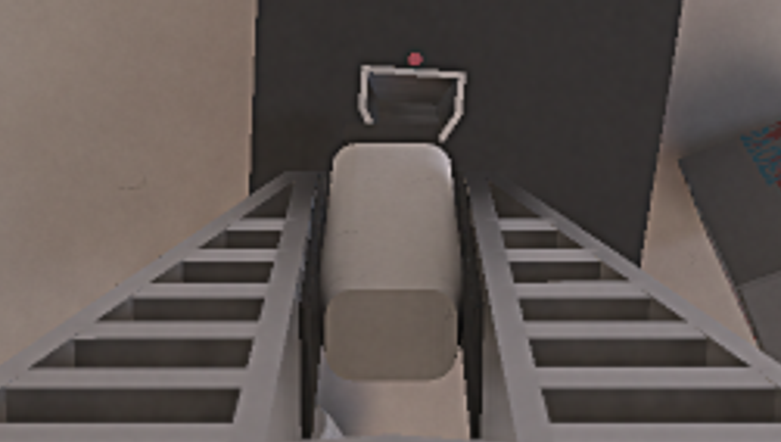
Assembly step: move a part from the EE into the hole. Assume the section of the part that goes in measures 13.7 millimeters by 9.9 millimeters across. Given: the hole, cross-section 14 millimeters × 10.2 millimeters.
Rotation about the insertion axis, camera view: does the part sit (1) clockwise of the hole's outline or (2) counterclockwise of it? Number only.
2

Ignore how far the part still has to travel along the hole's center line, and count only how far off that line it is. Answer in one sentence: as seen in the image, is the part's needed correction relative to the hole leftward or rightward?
Its needed correction is rightward.

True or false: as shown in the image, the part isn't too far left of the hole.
False

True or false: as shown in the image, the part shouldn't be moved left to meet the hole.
True

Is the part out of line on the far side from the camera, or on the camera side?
On the far side from the camera, 3 mm.

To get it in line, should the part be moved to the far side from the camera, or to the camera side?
To the camera side, 3 mm.

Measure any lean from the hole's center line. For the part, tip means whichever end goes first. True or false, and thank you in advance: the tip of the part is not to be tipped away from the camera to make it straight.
True

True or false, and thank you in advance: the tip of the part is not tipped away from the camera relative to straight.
False

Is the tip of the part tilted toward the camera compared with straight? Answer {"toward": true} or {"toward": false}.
{"toward": false}
